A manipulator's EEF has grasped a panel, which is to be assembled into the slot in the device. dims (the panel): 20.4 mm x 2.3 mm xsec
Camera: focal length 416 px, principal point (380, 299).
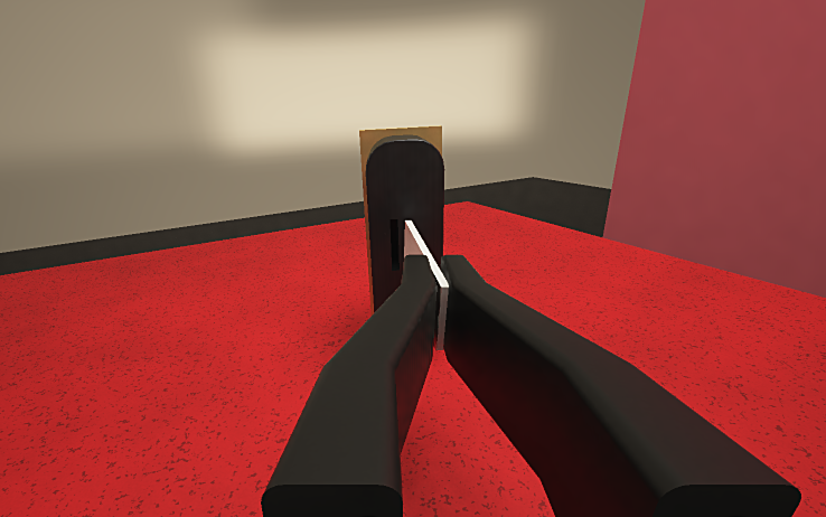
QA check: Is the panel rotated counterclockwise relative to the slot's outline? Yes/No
No

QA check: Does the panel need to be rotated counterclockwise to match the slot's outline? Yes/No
Yes

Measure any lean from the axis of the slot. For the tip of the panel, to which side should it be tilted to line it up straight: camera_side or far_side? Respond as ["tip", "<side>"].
["tip", "far_side"]

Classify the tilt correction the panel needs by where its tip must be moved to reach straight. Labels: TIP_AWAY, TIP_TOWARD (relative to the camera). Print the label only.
TIP_AWAY

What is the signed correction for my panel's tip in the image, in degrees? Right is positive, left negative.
6°

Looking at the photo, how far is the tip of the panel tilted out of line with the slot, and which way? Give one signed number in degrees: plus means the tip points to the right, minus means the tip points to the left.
-6°

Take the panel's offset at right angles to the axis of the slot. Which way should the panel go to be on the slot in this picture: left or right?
left
